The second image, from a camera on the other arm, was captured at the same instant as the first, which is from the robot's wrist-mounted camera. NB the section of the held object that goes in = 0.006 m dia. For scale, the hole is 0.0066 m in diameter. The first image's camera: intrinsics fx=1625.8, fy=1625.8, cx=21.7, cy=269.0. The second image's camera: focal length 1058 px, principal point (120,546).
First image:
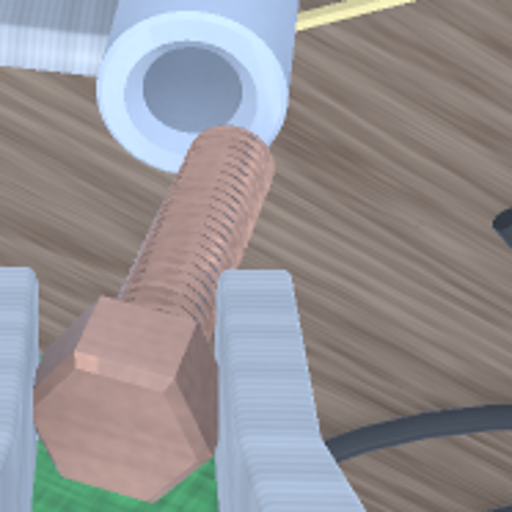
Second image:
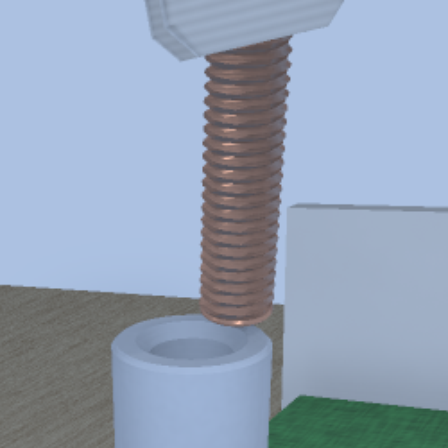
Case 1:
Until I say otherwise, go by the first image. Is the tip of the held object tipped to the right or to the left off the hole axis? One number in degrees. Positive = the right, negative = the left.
8.4
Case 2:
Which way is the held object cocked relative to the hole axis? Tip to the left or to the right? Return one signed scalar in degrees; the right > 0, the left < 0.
8.4
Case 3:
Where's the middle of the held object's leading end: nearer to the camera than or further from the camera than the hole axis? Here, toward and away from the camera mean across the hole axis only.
Further
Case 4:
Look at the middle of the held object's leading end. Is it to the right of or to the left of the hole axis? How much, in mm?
3.4 mm right
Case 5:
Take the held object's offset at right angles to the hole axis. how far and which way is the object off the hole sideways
3.4 mm right
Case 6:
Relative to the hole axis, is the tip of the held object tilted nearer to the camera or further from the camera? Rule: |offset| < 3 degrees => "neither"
neither
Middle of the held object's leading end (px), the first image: (231,161)
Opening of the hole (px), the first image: (190,99)
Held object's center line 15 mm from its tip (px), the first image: (172,296)
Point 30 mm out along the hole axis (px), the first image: (128,405)
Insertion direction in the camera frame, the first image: [0.19, -0.60, 0.78]
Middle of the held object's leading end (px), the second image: (236,310)
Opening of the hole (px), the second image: (191,339)
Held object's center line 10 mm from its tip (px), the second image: (241,186)
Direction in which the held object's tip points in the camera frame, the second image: [0.03, 0.77, 0.63]
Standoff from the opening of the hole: 1.2 mm
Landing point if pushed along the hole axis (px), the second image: (235,324)
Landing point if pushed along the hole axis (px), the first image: (233,151)
